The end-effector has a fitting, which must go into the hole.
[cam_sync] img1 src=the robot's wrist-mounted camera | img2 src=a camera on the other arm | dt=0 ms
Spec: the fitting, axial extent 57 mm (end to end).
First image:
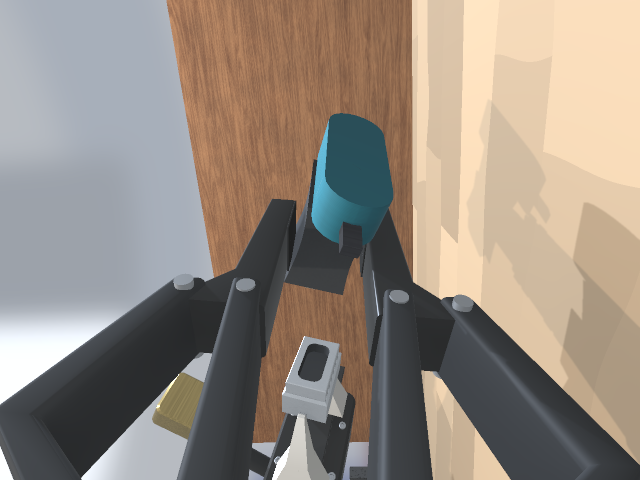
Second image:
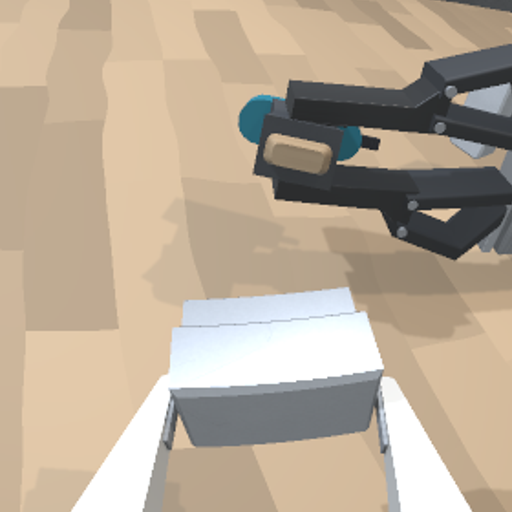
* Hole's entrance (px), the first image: (314, 361)
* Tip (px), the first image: (311, 272)
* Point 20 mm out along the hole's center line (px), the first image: (315, 334)
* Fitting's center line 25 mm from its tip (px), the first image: (328, 228)
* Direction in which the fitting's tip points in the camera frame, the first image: [-0.27, 0.70, 0.66]
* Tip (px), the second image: (297, 158)
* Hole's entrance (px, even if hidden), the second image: (268, 325)
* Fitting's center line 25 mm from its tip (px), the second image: (299, 140)
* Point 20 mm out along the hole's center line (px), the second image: (261, 264)
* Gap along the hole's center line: 7.04 cm
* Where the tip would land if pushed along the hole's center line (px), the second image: (338, 318)
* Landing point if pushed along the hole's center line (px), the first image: (306, 384)
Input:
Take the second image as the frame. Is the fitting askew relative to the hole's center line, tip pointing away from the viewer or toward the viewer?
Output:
Toward
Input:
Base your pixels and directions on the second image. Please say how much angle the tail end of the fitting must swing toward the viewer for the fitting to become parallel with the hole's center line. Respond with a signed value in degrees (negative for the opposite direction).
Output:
16.4
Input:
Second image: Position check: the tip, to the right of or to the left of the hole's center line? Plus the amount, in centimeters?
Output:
1.55 cm right
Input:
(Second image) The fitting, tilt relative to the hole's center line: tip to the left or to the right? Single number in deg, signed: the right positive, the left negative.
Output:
-6.9
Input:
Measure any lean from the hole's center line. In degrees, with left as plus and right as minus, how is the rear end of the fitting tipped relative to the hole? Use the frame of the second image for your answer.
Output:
-6.9°
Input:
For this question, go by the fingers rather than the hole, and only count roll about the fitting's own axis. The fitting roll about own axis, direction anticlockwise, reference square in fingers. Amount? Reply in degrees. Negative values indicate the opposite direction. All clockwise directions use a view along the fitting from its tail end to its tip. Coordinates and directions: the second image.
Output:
1.0
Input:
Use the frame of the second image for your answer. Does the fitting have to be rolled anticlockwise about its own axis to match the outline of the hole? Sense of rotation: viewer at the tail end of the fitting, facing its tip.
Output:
No
